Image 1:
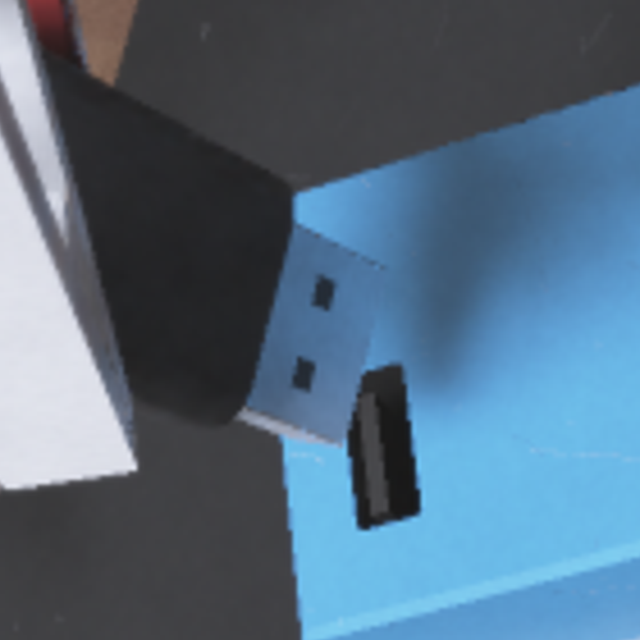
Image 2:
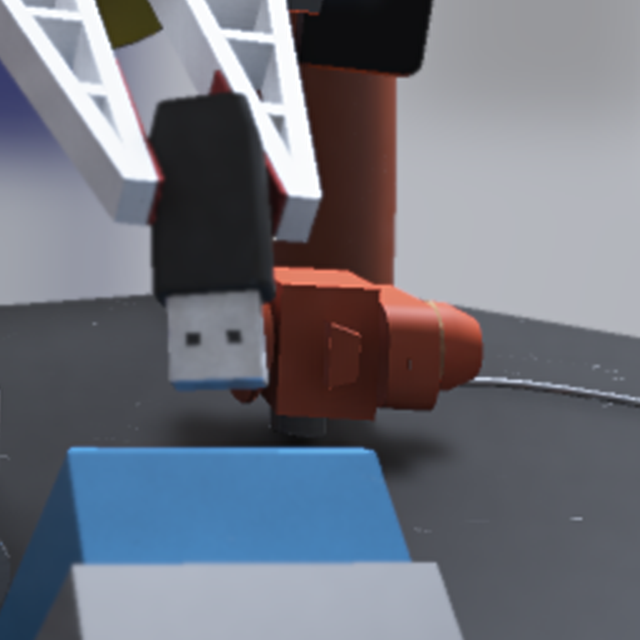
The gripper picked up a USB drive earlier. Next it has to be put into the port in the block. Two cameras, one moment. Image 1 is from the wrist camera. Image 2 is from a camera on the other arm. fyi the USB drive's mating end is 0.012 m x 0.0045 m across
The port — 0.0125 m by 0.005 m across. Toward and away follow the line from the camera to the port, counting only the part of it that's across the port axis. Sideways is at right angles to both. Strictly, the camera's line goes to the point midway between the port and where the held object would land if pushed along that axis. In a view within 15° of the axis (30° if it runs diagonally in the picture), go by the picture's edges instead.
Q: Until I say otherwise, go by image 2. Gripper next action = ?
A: Tilt the USB drive's back end 10 degrees to the left and 13 degrees further from the camera, pivoting on its leading end. Twist it 28 degrees anticlockwise, as seen from its back end. Move the USB drive 0.5 mm to the right and 3.0 mm nearer to the camera. Then push it straight in.
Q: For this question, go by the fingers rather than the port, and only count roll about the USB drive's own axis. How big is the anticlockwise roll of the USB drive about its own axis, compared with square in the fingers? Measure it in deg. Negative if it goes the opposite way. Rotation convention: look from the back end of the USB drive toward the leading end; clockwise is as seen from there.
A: -28
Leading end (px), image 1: [342, 356]
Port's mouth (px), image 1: [380, 445]
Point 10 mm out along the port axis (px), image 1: [324, 385]
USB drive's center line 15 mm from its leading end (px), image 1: [188, 286]
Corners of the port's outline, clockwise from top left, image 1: [339, 379], [402, 360], [422, 514], [357, 532]
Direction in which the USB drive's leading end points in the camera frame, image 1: [0.56, 0.20, 0.81]
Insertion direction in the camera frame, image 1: [0.33, 0.36, 0.87]
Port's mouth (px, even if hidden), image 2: [245, 476]
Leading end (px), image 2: [218, 385]
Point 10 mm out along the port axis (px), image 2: [227, 402]
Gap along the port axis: 14.2 mm
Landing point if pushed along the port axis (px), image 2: [243, 487]
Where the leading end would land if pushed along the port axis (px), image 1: [419, 443]
